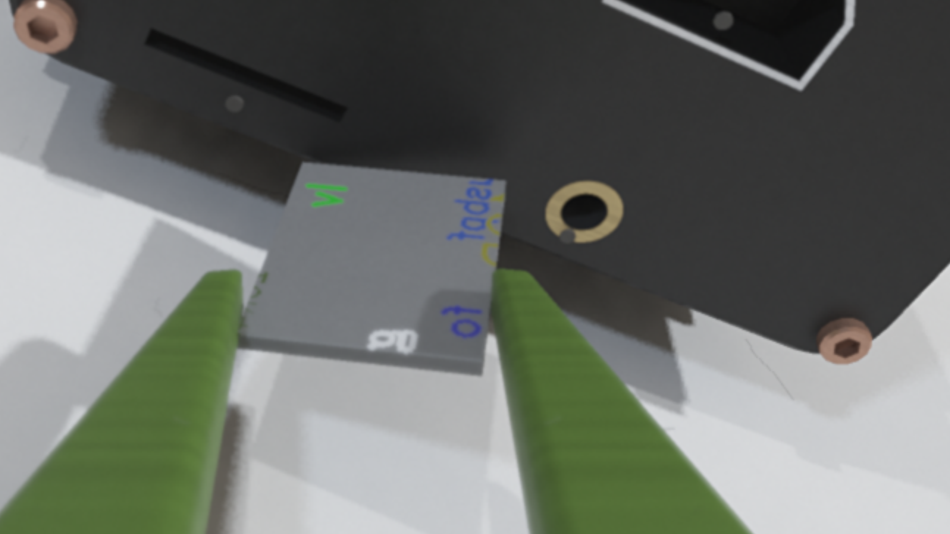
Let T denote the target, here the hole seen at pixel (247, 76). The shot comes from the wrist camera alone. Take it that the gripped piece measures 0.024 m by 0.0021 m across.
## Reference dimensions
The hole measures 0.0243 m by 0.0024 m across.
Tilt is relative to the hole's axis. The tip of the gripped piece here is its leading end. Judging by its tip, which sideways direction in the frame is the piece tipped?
Right

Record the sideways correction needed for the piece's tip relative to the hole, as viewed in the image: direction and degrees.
Left, 8°

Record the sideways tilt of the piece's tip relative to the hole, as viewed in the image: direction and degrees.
Right, 8°

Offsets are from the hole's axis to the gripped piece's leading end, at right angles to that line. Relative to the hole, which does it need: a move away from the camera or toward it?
toward

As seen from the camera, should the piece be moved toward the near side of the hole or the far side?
near

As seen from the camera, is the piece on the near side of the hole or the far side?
far

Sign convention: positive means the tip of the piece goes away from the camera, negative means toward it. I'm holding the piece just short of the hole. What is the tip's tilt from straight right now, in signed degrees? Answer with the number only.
3

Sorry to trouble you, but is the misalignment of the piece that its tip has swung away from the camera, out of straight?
Yes

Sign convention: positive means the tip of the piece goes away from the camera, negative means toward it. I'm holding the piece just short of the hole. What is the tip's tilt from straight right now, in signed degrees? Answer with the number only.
3

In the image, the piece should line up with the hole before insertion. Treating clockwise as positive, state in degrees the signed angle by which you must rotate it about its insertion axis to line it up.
+25°

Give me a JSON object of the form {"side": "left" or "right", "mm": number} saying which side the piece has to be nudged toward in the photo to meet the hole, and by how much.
{"side": "left", "mm": 19.0}
